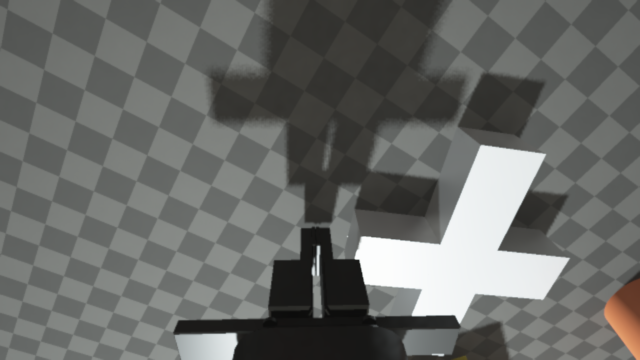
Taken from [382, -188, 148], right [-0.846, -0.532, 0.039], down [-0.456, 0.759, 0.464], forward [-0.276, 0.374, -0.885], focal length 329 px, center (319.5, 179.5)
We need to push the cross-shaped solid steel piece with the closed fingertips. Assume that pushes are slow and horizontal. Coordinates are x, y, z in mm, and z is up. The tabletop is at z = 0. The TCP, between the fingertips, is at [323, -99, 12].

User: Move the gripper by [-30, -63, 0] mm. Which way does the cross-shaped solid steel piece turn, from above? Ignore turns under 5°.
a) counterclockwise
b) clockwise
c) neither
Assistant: b
